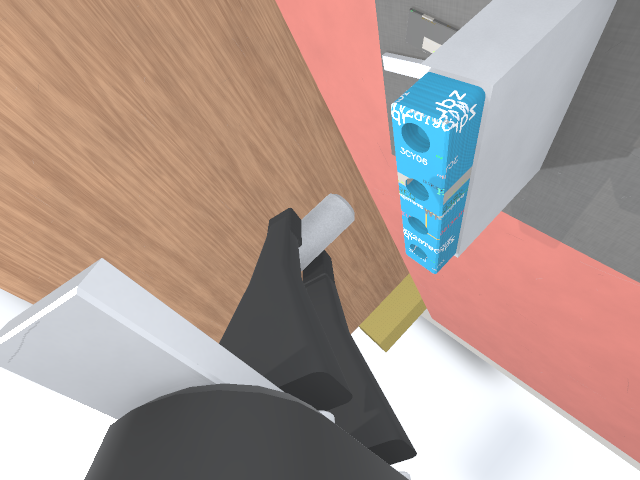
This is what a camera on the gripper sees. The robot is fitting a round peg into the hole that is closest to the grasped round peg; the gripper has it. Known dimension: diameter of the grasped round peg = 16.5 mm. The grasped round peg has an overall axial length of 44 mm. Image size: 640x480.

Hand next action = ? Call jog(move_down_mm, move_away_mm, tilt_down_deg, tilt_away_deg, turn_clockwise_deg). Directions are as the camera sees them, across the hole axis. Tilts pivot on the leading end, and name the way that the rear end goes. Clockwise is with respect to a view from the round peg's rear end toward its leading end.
jog(0.0, -0.1, 0, 0, 0)
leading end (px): (344, 204)
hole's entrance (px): (415, 138)
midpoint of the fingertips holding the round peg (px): (301, 240)
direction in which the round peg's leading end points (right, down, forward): [0.71, -0.68, 0.17]
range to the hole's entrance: 16.2 cm
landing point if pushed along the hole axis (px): (415, 138)
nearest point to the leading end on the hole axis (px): (344, 204)
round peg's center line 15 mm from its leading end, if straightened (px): (320, 227)
